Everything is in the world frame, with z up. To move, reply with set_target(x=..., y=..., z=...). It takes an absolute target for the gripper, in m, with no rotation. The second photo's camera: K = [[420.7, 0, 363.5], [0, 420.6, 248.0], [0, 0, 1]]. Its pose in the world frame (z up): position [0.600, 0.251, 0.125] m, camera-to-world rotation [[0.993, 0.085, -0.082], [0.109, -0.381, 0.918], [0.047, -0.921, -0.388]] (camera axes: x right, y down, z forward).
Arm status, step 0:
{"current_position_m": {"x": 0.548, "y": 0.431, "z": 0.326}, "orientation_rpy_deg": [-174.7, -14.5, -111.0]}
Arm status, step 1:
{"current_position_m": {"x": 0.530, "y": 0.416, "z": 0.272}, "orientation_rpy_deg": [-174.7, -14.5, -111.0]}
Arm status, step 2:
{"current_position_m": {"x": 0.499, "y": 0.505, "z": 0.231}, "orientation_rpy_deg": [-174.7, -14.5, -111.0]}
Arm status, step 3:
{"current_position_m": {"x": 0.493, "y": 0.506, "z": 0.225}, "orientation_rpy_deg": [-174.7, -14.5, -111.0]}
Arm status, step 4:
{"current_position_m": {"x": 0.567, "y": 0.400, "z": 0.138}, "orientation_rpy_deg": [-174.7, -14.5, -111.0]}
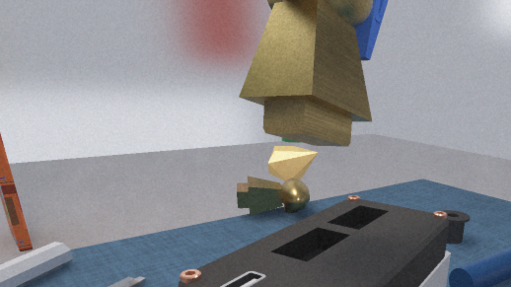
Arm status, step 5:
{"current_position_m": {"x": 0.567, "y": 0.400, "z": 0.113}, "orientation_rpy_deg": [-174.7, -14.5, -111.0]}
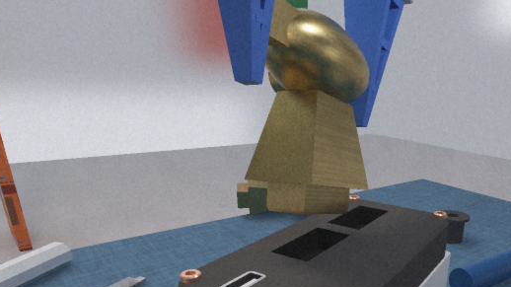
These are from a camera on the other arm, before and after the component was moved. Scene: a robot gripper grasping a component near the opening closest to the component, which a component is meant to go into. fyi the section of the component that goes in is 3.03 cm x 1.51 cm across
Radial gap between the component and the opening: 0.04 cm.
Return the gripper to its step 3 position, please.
set_target(x=0.493, y=0.506, z=0.225)
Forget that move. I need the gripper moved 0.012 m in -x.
set_target(x=0.555, y=0.400, z=0.113)
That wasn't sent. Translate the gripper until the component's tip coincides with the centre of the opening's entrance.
set_target(x=0.567, y=0.404, z=0.099)
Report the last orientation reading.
[-174.7, -14.5, -111.0]
